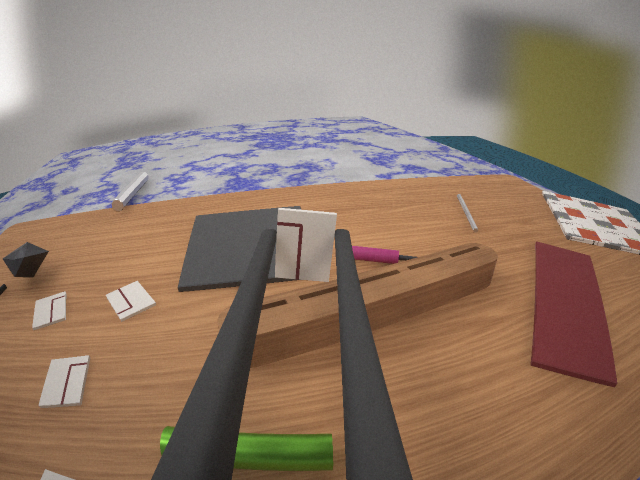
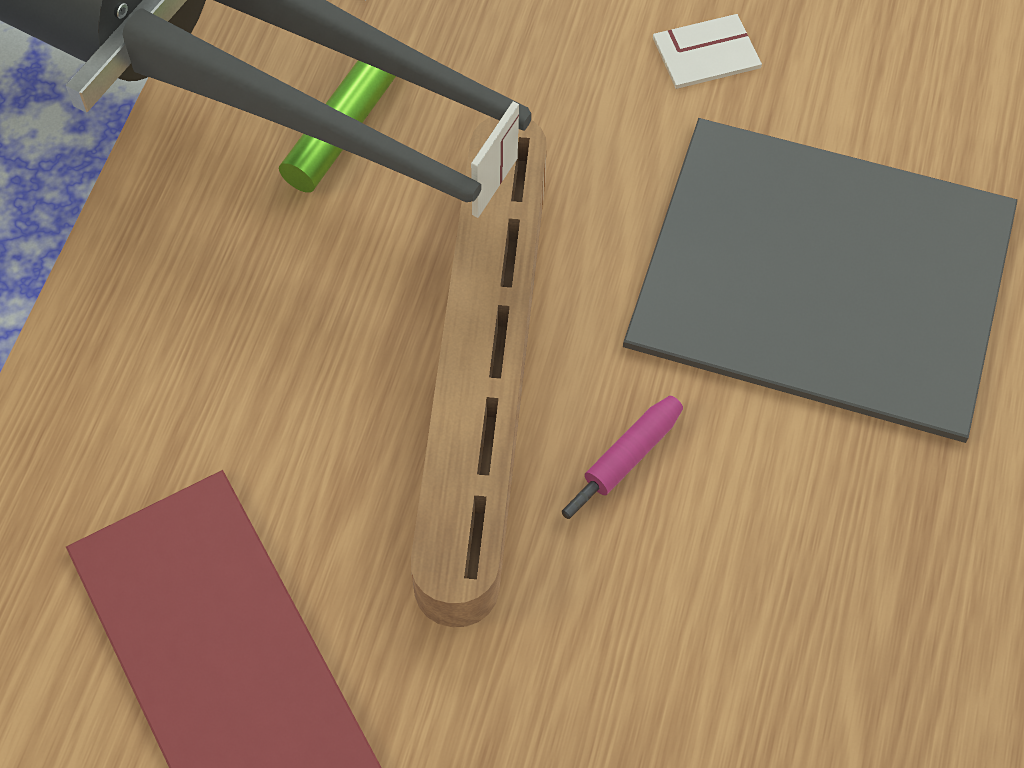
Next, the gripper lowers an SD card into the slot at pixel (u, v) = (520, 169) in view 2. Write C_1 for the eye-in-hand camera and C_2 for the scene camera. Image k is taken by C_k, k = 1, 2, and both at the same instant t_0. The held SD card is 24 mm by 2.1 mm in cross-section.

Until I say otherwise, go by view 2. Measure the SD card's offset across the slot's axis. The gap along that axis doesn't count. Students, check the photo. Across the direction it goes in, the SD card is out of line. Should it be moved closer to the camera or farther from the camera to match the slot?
Farther
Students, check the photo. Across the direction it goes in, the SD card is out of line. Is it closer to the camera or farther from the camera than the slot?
Closer
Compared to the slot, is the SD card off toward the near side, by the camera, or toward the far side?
Toward the near side, 17.9 mm.
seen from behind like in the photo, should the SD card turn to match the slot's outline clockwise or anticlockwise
anticlockwise
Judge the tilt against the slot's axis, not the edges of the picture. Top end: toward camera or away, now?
toward
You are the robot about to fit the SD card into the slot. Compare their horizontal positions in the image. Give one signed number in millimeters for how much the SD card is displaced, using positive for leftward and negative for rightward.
+8.0 mm
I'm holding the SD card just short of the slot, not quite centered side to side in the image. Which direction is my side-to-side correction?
Rightward.
